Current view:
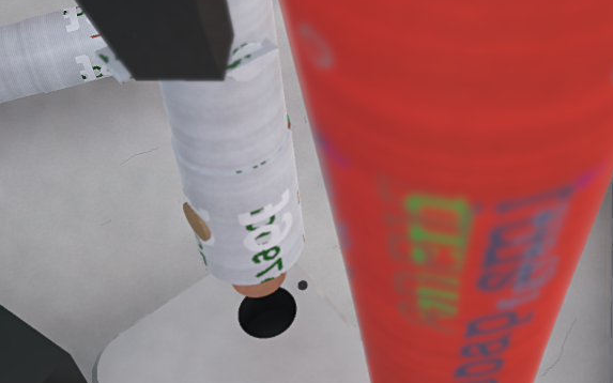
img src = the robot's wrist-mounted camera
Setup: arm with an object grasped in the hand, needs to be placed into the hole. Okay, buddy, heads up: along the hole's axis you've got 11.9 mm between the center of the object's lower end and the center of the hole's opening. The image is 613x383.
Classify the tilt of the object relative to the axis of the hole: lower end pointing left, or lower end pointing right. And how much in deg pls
left, 1.7°
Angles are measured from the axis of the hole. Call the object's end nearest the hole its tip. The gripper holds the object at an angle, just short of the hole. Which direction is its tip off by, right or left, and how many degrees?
Left, 1.7 degrees
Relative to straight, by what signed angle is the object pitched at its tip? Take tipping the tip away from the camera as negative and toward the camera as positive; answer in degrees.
+5.2°
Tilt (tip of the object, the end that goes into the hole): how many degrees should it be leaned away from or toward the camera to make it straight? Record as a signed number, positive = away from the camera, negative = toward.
5.2°
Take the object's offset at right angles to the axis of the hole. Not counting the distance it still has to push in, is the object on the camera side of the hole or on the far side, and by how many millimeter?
On the far side, 1.1 mm.
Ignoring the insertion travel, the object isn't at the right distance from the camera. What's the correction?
Bring it closer to the camera.
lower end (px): [258, 275]
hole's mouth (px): [267, 311]
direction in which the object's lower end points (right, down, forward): [-0.02, 0.76, 0.65]
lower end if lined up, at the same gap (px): [259, 279]
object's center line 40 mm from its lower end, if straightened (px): [226, 140]
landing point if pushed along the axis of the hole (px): [266, 306]
